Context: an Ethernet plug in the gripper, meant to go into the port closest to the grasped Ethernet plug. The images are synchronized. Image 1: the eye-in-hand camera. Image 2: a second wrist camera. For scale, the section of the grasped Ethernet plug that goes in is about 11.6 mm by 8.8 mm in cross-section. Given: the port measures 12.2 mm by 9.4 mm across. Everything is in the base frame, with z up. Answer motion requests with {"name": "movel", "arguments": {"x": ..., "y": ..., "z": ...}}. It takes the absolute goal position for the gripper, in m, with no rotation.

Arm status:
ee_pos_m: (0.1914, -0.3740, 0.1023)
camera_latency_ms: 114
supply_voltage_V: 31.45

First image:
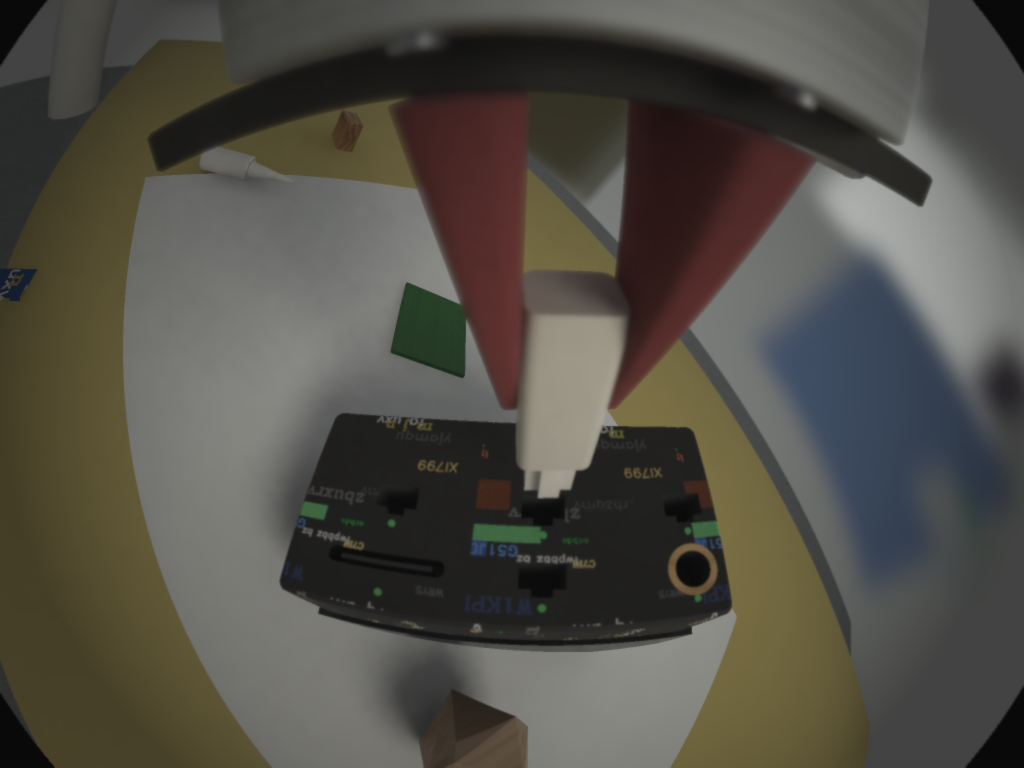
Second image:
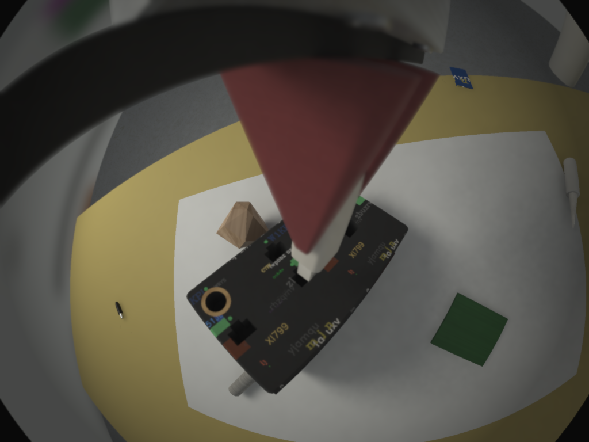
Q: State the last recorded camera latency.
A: 114 ms
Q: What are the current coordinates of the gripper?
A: (0.1914, -0.3740, 0.1023)
